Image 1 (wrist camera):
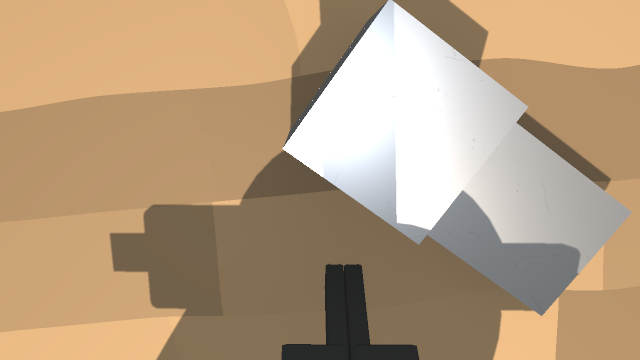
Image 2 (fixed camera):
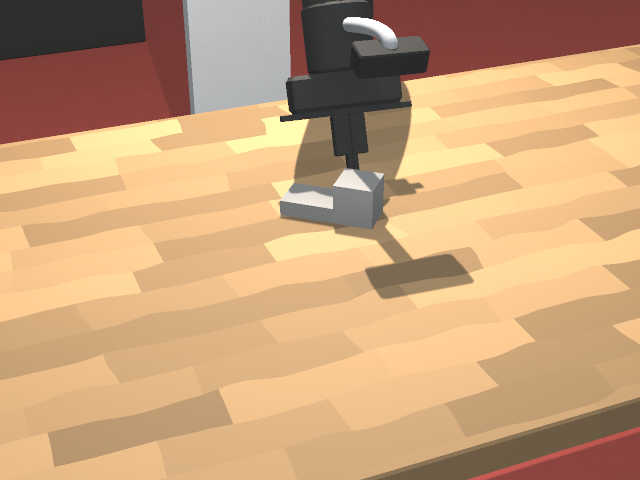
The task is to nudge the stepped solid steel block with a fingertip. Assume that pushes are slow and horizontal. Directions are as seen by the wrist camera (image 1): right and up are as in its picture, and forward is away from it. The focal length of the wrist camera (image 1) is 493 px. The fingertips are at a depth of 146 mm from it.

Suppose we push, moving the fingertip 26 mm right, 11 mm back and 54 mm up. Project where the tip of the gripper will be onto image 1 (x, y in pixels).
(439, 84)

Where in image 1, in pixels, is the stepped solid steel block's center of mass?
(434, 152)

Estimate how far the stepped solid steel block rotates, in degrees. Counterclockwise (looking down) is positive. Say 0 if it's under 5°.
-22

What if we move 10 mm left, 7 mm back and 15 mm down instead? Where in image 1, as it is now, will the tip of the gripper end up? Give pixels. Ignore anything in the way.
(309, 333)

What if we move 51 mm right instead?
(514, 273)
